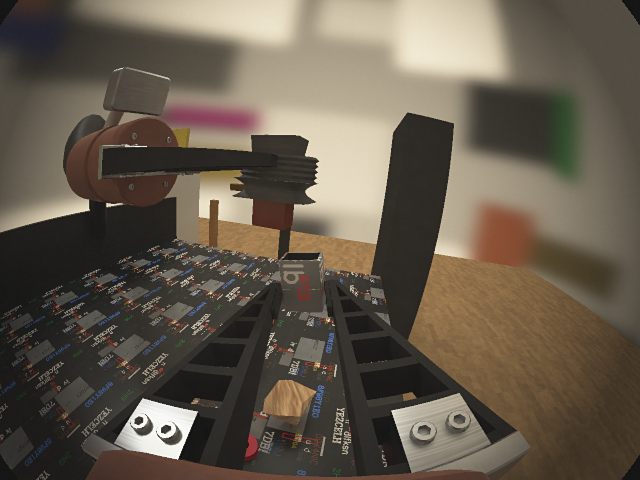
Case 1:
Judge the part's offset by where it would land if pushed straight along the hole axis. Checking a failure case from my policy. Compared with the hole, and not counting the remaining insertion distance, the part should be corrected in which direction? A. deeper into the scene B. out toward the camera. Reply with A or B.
B

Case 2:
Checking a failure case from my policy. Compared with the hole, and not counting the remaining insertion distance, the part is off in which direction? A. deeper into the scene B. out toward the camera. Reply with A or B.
A

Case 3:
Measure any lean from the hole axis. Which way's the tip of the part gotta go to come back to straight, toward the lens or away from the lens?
Toward

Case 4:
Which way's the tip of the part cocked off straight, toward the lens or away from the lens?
Away

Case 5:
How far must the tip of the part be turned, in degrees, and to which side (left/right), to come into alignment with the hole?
9 degrees, right

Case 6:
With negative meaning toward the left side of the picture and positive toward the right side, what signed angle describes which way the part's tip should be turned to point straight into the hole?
+9°

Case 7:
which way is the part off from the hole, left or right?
left

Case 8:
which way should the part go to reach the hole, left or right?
right
